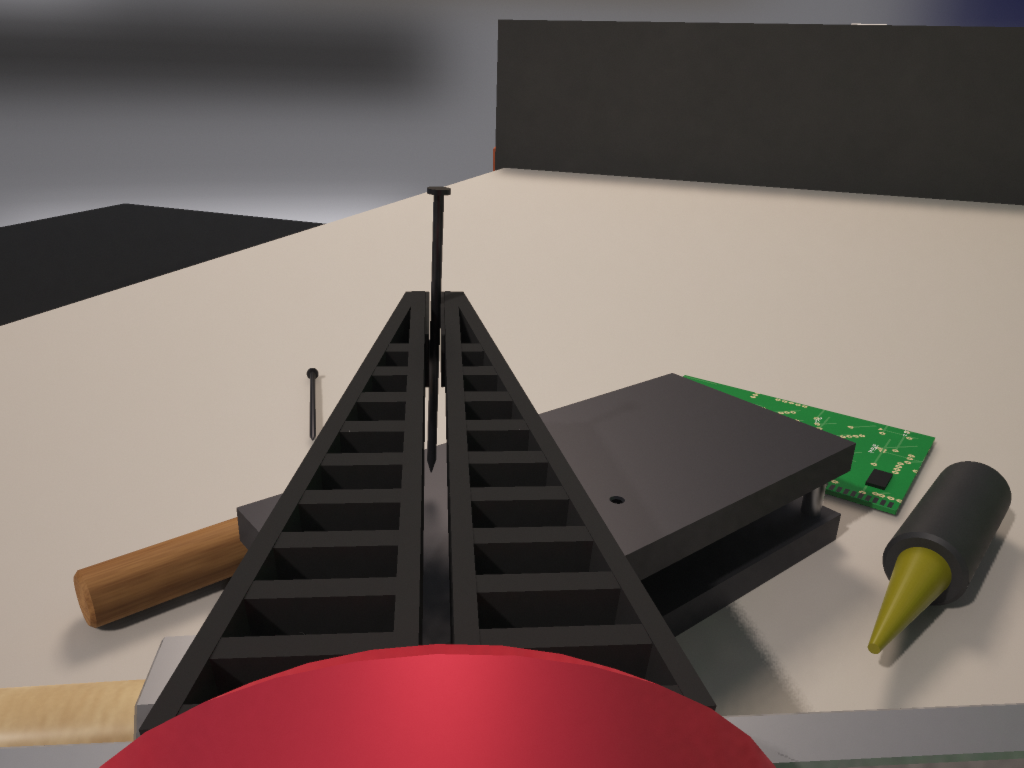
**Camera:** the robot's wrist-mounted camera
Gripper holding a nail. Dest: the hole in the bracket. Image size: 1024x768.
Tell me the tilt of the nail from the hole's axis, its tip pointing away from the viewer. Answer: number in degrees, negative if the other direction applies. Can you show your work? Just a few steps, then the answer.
If it were straight, the nail would be seen about 62° from end-on
It's seen about 62° from end-on
Its rear end leans 62 - 62 = 0°
Final answer: 0

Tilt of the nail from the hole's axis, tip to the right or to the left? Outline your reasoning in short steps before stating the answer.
Tip at [431, 472]
50 mm back along its center line: [437, 239]
If it were straight, that would be at [429, 239]
The difference has a component of 8.1 px to the right
At about 5.24 px/mm, that's 8.1 / 5.24 = 1.5 mm
Its rear end leans asin(1.5 / 50) = 2° that way, so its tip points to the left
Final answer: Left

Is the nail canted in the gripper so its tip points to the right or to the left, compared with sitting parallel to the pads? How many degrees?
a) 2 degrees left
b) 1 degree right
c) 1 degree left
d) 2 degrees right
a

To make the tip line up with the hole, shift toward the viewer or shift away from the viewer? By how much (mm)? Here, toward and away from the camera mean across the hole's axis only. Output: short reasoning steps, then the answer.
Tip at [431, 472], hole at [617, 499]
Gap along the axis ≈ 4.5 mm
Pushed straight in, it lands at [431, 490]
Its miss has a component of 0.9 px away from the viewer
Scale that way ≈ 2.32 px/mm
Offset = 0.9 / 2.32 = 0.4 mm
Final answer: 0.4 mm toward

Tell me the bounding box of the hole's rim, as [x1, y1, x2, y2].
[611, 497, 622, 502]

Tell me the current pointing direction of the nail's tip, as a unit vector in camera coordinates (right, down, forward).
[-0.06, 0.93, 0.37]

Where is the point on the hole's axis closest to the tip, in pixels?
[618, 481]
